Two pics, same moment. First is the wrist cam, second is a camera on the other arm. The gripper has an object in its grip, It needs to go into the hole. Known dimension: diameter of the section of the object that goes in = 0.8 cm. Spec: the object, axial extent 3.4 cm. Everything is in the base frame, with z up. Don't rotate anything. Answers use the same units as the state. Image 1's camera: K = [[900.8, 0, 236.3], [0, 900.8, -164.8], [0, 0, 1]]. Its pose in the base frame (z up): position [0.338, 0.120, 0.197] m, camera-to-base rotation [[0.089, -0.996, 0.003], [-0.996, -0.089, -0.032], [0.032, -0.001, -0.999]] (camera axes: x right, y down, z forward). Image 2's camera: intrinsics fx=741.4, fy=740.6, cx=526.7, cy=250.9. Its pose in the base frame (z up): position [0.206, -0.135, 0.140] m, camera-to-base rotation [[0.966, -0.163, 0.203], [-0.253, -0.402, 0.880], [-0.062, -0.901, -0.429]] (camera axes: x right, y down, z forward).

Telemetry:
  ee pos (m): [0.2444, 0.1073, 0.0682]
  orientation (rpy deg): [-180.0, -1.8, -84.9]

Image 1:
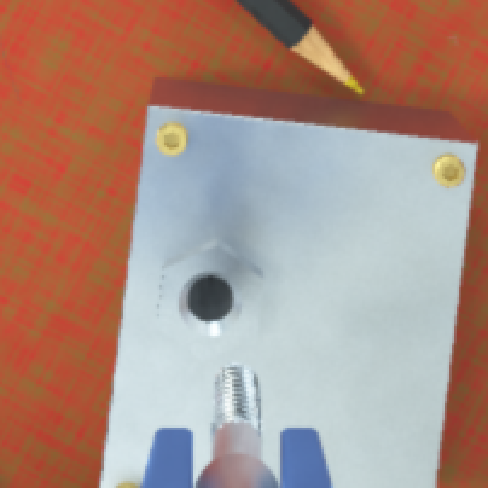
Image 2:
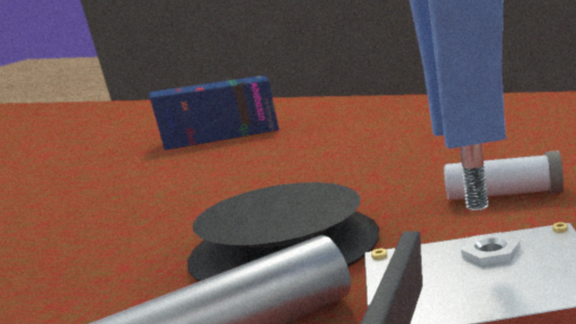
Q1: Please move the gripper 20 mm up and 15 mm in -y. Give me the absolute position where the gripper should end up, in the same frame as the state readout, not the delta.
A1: [0.2444, 0.0923, 0.0882]

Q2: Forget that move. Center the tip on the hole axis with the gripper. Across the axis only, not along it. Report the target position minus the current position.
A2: [0.0043, 0.0049, 0.0000]
